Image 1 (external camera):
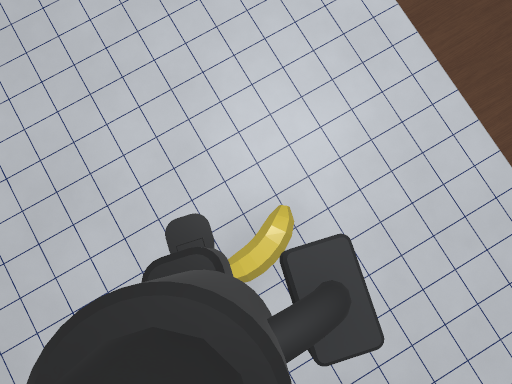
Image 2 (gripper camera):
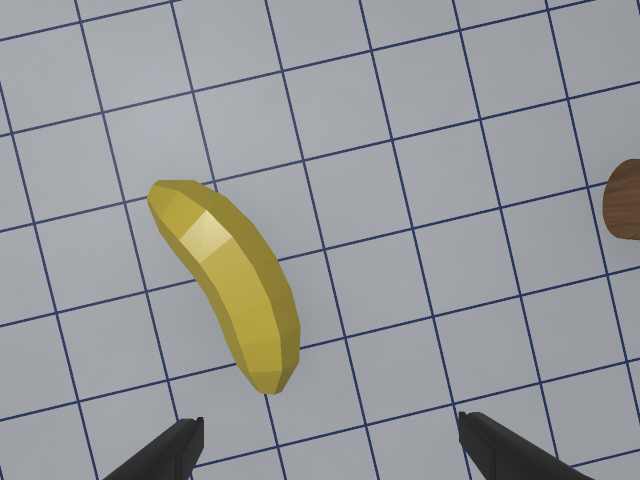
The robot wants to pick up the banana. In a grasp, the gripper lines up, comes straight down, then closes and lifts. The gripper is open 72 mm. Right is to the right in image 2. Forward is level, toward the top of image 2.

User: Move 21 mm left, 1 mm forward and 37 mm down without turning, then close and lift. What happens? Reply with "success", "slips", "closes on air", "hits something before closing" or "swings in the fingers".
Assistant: slips
